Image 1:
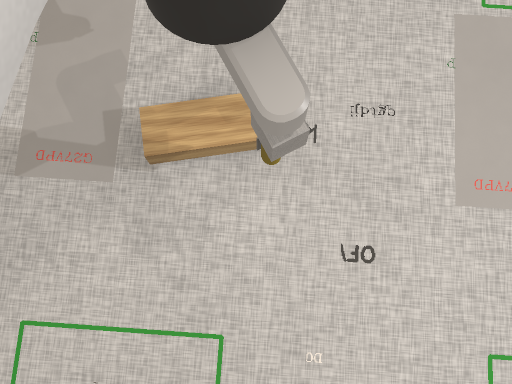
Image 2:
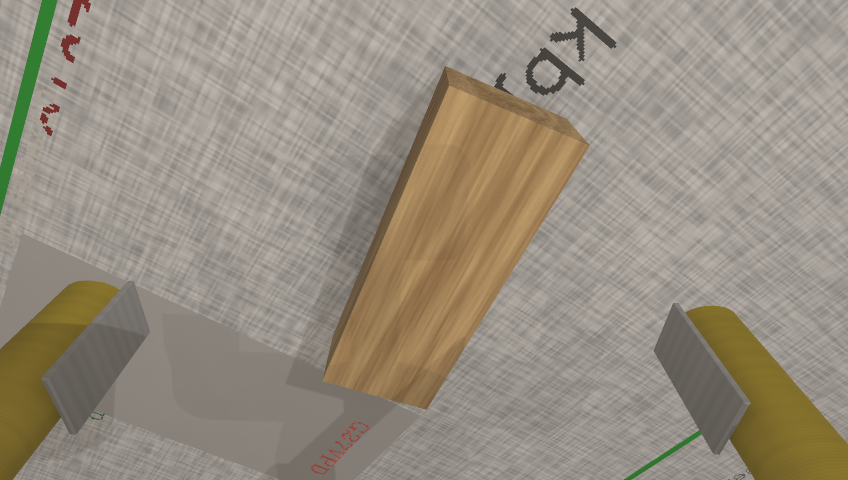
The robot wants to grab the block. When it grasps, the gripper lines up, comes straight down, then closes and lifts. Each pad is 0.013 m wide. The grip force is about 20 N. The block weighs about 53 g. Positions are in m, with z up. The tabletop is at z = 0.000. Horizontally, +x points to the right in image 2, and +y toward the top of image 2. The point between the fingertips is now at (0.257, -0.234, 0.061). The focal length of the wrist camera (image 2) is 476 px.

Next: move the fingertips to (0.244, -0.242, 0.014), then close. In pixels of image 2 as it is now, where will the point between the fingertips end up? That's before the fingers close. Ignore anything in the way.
(366, 234)

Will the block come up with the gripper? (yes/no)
yes
